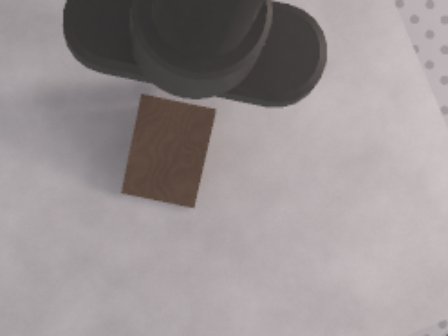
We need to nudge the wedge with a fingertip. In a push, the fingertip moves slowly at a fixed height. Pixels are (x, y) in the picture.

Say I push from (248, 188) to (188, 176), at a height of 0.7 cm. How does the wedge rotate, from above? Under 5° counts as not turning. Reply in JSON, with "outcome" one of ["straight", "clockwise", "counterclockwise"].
{"outcome": "clockwise"}
